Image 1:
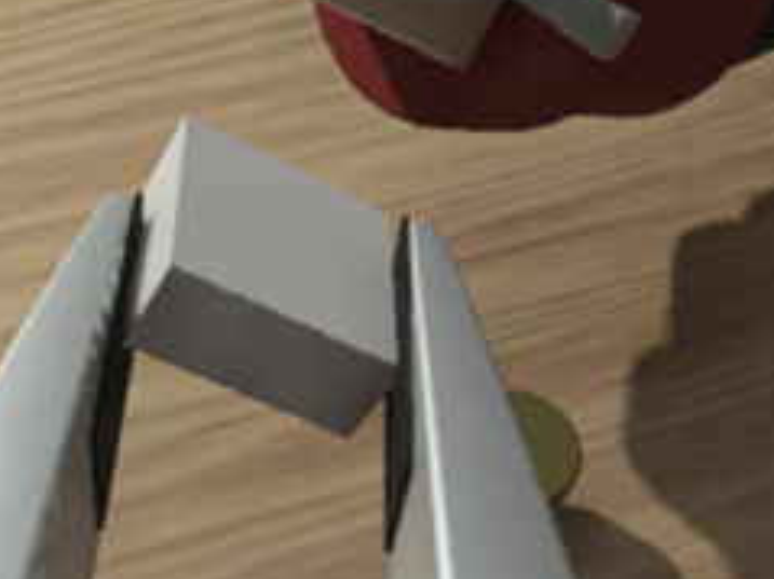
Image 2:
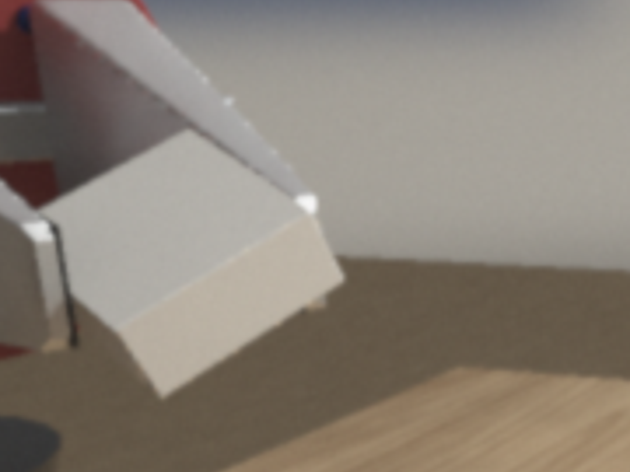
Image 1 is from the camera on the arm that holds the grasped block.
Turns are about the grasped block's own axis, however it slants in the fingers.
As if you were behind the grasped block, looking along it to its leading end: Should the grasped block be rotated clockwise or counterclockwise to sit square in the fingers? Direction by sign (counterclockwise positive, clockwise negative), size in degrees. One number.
25

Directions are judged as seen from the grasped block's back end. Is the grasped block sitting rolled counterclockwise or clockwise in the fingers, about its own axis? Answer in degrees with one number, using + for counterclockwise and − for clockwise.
-25
